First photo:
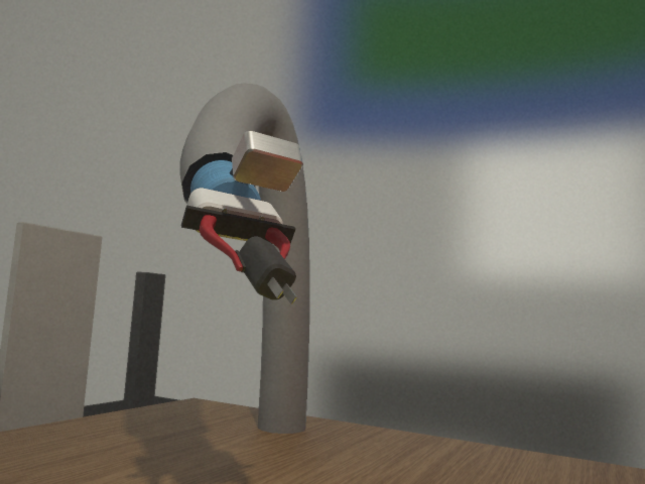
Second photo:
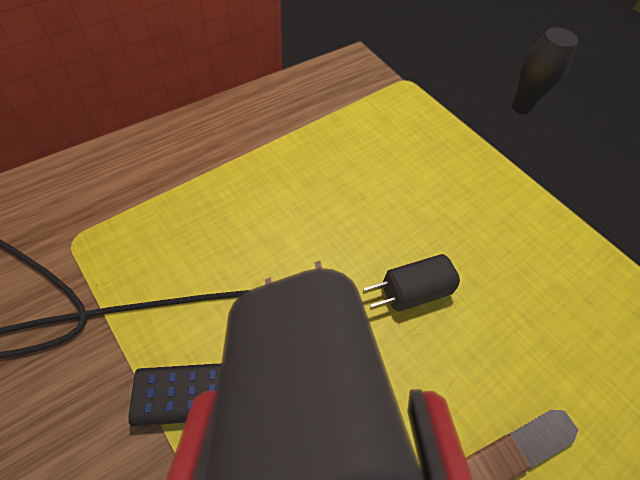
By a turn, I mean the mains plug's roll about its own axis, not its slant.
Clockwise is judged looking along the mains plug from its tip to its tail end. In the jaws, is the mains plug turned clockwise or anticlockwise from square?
clockwise
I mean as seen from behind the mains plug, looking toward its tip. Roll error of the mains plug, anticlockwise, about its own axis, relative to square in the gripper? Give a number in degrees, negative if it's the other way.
+18
